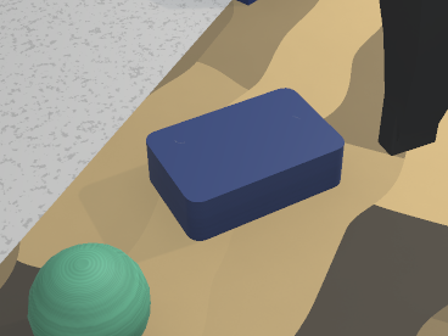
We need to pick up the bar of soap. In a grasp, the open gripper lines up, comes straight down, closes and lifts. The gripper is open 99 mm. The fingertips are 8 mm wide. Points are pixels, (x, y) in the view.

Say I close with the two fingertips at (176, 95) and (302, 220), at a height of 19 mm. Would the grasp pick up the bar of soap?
Yes.
